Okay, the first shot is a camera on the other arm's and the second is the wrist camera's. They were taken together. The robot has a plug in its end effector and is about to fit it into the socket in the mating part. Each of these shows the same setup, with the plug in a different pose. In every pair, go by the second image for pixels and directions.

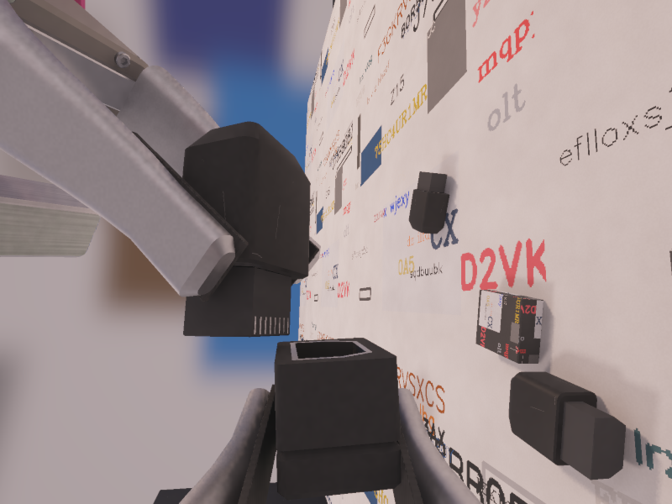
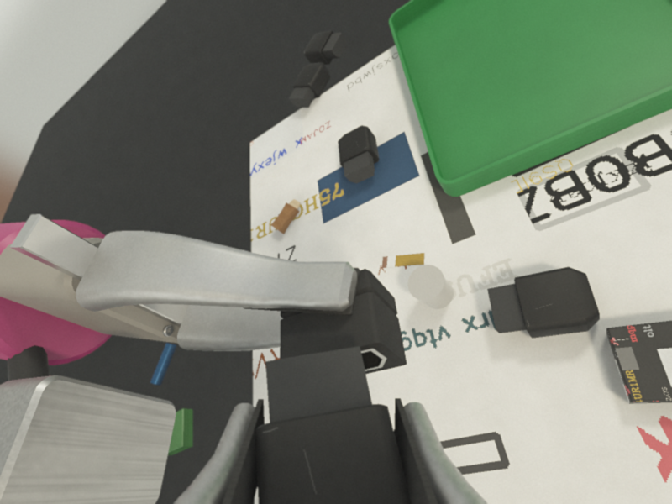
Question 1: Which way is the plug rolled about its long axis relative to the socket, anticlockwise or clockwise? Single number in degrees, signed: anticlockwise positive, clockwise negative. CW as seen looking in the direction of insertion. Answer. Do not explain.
-29

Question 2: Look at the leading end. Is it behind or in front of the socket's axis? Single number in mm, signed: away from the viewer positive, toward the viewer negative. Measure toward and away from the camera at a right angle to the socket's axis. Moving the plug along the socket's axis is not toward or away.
-16.3

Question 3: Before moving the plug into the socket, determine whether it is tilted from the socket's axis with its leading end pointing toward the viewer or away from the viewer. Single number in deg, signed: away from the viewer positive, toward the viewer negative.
-1
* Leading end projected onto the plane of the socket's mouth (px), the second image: [313, 348]
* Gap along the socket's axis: 3.8 mm

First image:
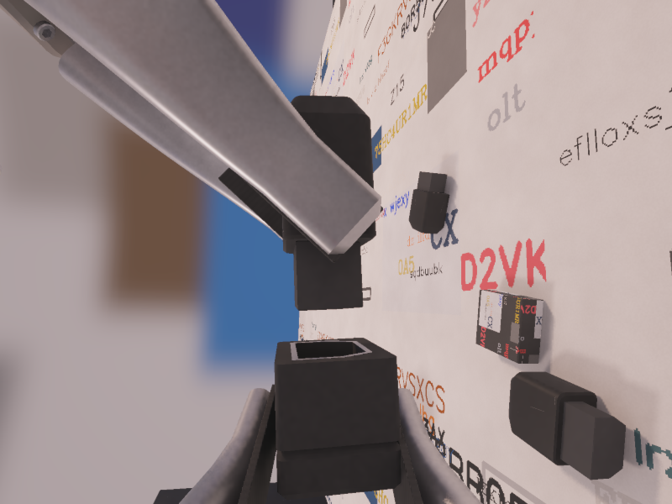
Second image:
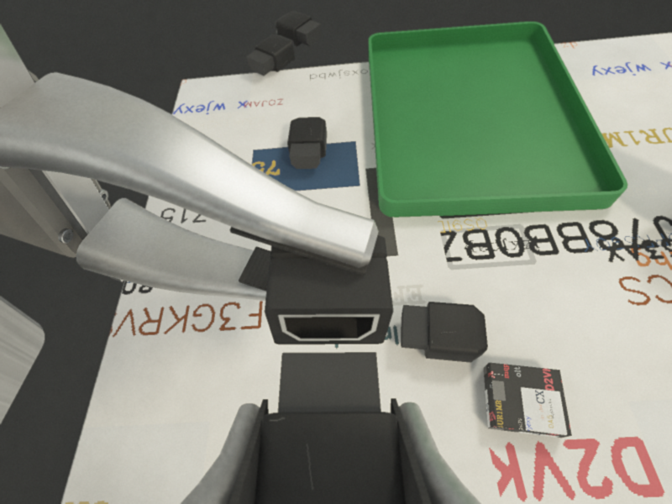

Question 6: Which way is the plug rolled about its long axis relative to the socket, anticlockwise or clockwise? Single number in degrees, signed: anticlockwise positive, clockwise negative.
0

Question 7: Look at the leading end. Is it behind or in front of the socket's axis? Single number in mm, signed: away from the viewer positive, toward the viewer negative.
0.0

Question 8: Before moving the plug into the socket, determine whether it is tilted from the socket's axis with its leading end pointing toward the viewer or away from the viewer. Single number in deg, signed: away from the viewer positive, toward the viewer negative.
0
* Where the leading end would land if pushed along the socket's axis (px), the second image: [329, 328]
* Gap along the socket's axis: 9.2 mm

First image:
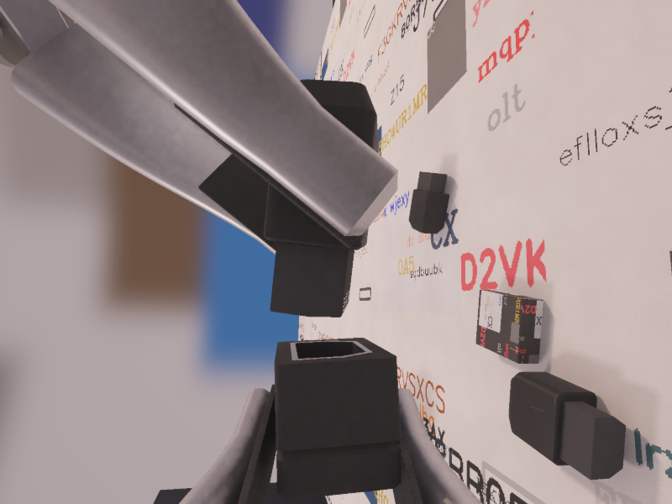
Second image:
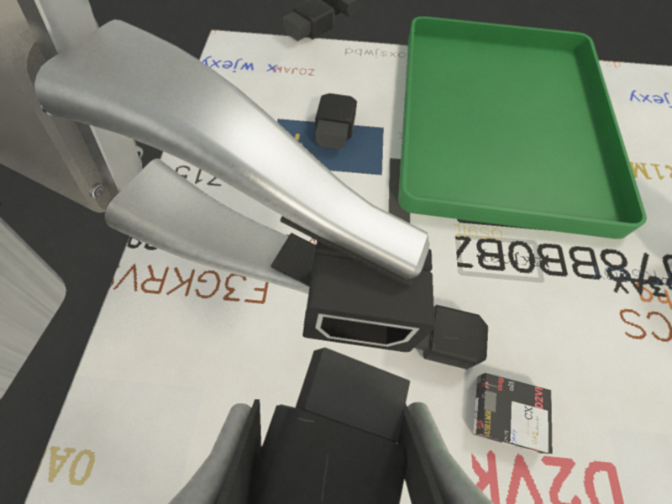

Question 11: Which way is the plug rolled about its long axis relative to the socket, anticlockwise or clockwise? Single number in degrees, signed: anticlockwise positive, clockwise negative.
-15

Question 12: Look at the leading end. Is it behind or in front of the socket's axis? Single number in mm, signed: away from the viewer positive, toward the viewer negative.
-3.0

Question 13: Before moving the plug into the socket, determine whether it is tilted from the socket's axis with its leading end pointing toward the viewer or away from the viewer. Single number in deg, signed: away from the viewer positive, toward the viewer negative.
-6
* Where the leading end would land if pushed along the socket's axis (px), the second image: [359, 327]
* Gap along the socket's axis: 9.7 mm

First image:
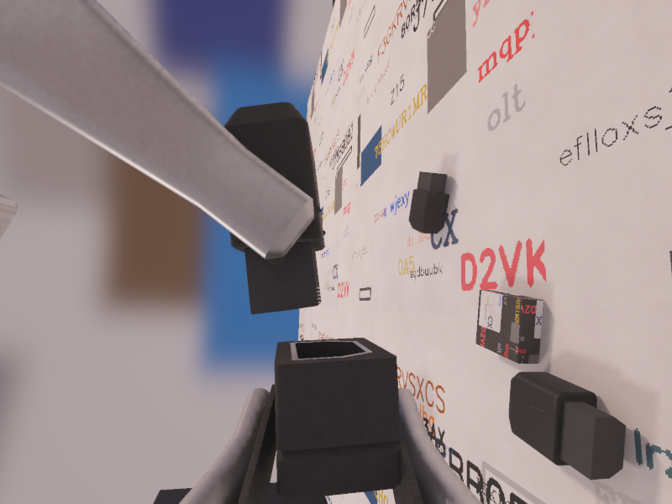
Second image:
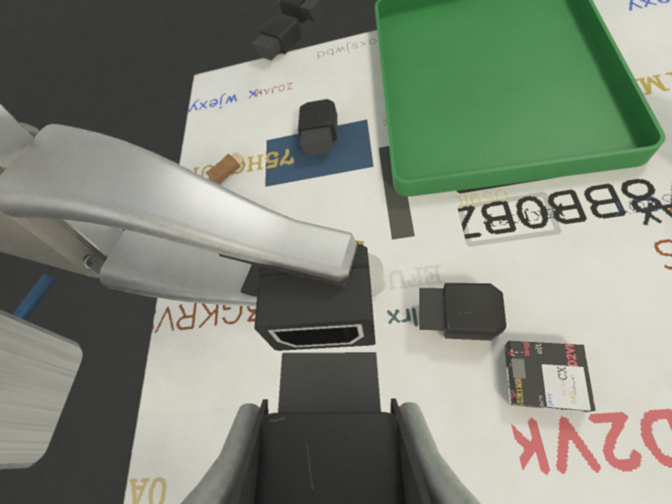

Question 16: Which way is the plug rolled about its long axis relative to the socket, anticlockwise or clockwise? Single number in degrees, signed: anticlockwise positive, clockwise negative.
-8

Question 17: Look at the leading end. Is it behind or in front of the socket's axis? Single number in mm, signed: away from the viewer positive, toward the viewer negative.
-8.5

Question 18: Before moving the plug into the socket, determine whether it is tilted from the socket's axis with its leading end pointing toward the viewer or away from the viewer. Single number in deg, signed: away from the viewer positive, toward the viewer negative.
+5
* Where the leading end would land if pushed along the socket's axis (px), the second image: [328, 326]
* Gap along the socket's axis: 9.3 mm
